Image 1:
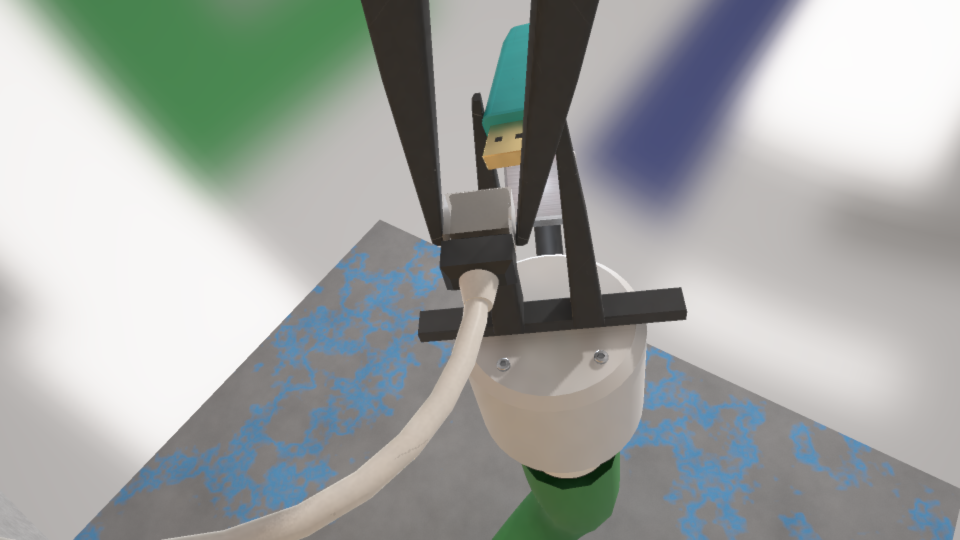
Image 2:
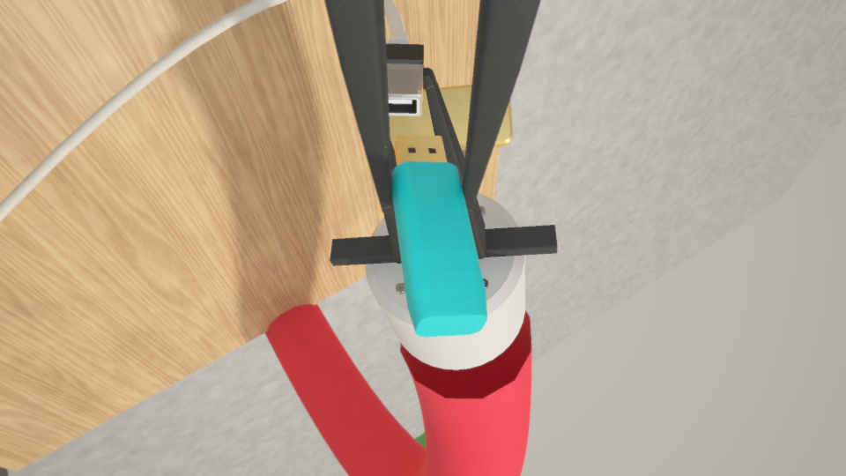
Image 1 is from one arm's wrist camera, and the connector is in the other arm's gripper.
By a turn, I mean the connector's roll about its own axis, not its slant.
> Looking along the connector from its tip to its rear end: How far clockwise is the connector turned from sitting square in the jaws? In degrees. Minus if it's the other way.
-10
